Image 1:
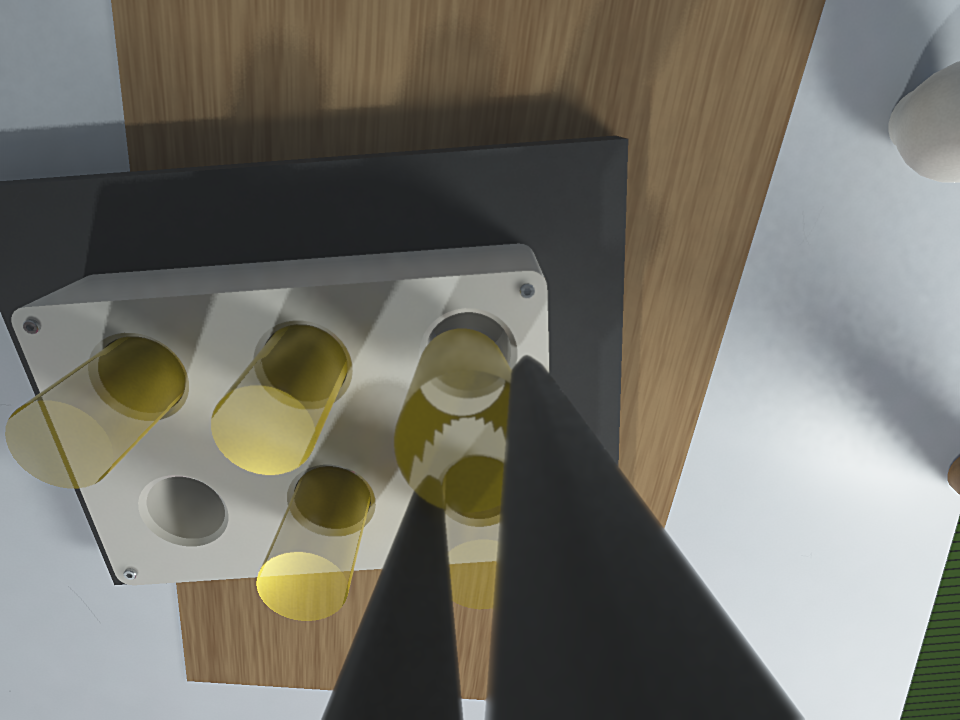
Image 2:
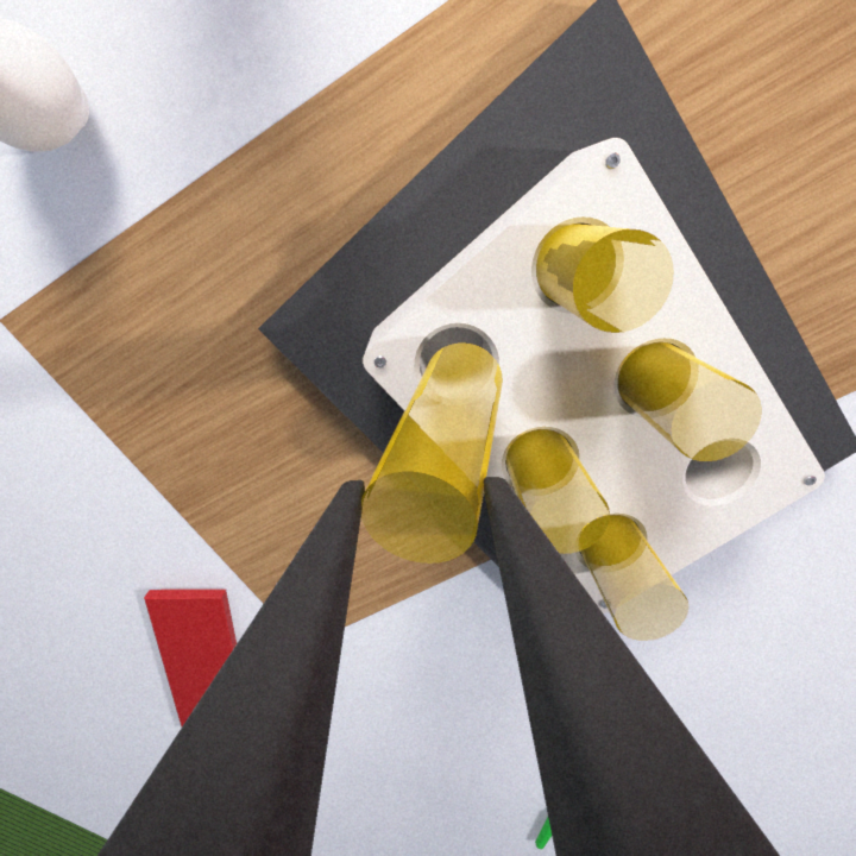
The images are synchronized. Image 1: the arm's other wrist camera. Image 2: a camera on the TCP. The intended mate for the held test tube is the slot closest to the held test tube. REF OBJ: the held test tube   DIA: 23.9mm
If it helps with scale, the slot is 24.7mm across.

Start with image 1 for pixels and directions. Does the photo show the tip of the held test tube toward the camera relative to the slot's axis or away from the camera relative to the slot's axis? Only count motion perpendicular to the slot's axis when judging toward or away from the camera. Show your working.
Image 1: tip at x=462, y=371, slot at x=468, y=354
Image 2: tip at x=464, y=378, slot at x=456, y=365
Let g be the gap along the axis, d the offset away from image 1's camera, and s the offset to the right in image 1
s ≈ -1.8 mm
In image 1 it looks 4.6 mm out along the axis: 0.4 g + 0.92 d + 0.01 s = 4.6
In image 2 it looks 4.3 mm out along the axis: 0.3 g - 0.34 d - 0.89 s = 4.3
Solving: g = 9.8 mm, d = 0.7 mm
Final answer: Away
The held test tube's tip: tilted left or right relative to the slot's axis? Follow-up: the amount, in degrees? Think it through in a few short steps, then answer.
Tip at x=462, y=371
50 mm back along its center line: x=465, y=417
If it were straight, that would be at x=459, y=480
The difference has a component of 5.6 px right
At about 5.22 px/mm, that's 5.6 / 5.22 = 1.1 mm
Its rear end leans asin(1.1 / 50) = 1° that way, so its tip points left
Final answer: Left, 1°
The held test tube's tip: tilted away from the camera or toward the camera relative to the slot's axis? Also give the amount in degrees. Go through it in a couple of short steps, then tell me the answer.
Tip at x=462, y=371
50 mm back along its center line: x=465, y=417
If it were straight, that would be at x=459, y=480
The difference has a component of 57.5 px toward the camera
At about 4.46 px/mm, that's 57.5 / 4.46 = 12.9 mm
Its rear end leans asin(12.9 / 50) = 15° that way, so its tip points away from the camera
Final answer: Away, 15°
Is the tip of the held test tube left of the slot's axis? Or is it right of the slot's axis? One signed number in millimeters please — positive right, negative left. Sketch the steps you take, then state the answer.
Tip at x=462, y=371, slot at x=468, y=354
Gap along the axis ≈ 9.9 mm
Pushed straight in, it lands at x=462, y=357
Its miss has a component of 6.2 px left
Scale that way ≈ 3.49 px/mm
Offset = 6.2 / 3.49 = 1.8 mm
Final answer: -1.8
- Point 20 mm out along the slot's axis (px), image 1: x=468, y=385
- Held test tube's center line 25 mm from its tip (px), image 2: x=451, y=417
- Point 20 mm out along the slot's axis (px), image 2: x=461, y=385
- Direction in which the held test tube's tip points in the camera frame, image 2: [0.20, -0.51, 0.83]
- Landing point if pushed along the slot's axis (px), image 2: x=461, y=368
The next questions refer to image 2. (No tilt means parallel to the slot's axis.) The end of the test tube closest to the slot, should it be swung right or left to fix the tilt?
It should be swung left.
